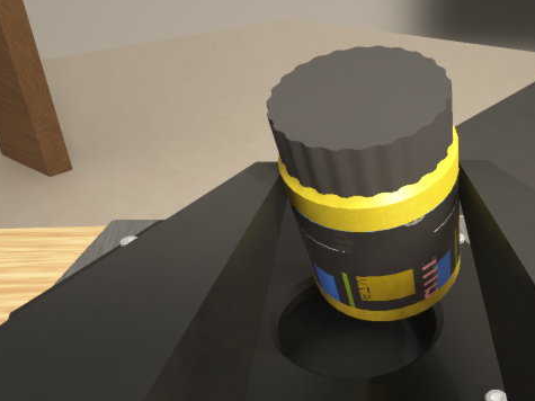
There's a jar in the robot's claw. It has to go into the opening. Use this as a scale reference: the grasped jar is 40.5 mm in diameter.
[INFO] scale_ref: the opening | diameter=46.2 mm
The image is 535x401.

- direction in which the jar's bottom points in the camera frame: [0.08, 0.71, 0.70]
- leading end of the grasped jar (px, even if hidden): (387, 263)
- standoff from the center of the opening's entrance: 17.3 mm
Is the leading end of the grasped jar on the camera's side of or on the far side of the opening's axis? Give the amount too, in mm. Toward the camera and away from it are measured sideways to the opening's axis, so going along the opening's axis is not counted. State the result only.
0.6 mm to the far side
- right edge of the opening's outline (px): (436, 311)
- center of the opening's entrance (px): (358, 314)
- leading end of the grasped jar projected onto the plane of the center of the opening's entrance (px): (387, 312)
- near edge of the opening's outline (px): (356, 372)
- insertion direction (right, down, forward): [-0.02, 0.89, 0.46]
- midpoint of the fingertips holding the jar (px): (373, 171)
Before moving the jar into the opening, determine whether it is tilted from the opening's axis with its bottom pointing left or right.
right
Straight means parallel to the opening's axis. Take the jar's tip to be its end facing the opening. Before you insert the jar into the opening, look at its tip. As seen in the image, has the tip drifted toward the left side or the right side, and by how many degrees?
The right side, 7 degrees
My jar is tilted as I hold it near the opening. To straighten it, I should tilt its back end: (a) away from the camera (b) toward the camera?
a
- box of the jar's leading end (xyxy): [323, 216, 452, 318]
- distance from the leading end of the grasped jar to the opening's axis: 8.8 mm
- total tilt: 18°
